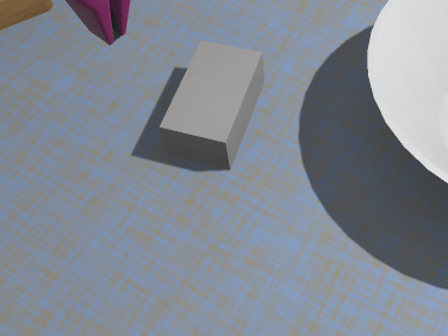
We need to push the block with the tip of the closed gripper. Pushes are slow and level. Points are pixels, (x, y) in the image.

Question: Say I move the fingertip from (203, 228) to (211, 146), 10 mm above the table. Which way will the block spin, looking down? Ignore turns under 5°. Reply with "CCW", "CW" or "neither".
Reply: neither
